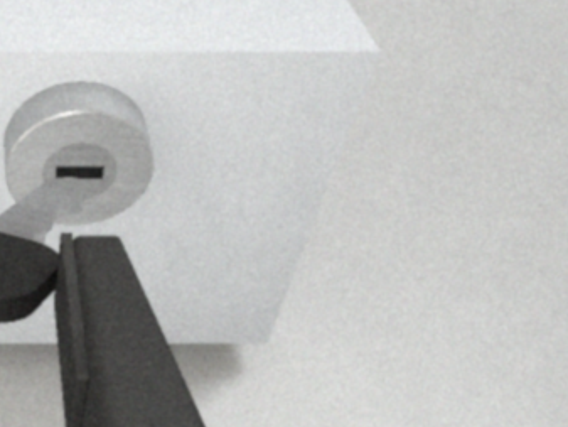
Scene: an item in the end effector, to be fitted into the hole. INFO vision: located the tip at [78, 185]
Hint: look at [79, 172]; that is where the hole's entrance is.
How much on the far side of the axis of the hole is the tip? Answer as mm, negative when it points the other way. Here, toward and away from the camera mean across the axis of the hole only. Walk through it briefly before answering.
Tip at [78, 185], hole at [79, 172]
Gap along the axis ≈ 12.9 mm
Pushed straight in, it lands at [72, 141]
Its miss has a component of 31.6 px toward the camera
Scale that way ≈ 3.97 px/mm
Offset = 31.6 / 3.97 = 8.0 mm
=> -8.0

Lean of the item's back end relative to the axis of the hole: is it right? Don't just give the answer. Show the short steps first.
Tip at [78, 185]
30 mm back along its center line: [14, 237]
If it were straight, that would be at [96, 312]
The difference has a component of 69.6 px left
At about 6.6 px/mm, that's 69.6 / 6.6 = 10.5 mm
Its back end leans asin(10.5 / 30) = 20° that way, so its tip points right
=> No

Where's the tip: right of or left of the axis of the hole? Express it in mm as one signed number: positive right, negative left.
-0.5

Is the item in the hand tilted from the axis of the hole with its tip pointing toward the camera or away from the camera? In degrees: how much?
Away, 28°

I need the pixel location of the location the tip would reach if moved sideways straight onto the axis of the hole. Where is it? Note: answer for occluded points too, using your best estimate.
[86, 216]
